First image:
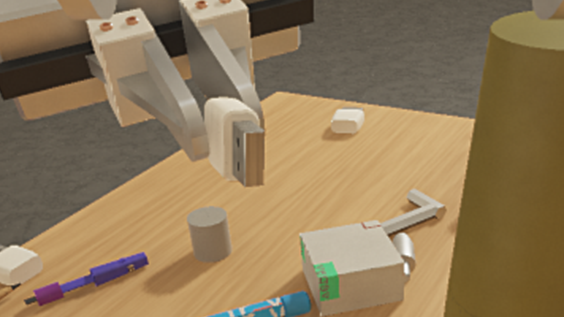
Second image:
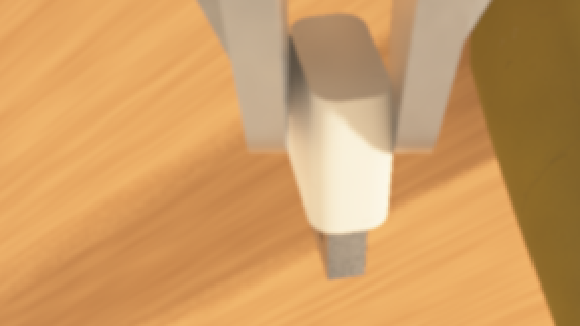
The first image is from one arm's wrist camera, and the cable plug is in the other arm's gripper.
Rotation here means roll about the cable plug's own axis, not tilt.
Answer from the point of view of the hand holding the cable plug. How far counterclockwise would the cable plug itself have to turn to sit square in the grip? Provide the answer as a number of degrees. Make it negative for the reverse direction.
-12.0
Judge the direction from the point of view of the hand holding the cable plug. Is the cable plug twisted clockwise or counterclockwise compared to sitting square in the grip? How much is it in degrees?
counterclockwise, 12.0°
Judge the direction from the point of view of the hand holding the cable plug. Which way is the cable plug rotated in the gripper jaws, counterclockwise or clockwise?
counterclockwise
